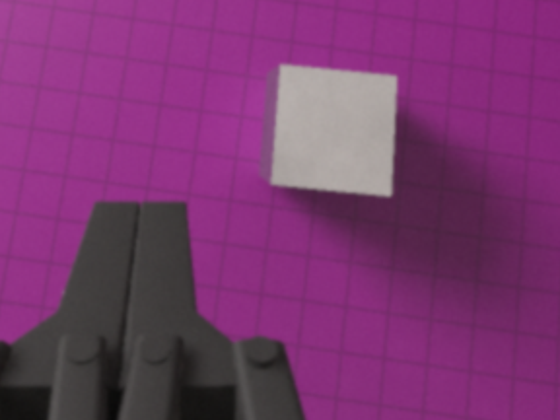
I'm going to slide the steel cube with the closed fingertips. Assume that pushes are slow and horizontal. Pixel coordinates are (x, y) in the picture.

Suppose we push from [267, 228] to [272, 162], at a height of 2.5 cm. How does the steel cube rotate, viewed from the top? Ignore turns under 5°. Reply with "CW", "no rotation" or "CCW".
CW
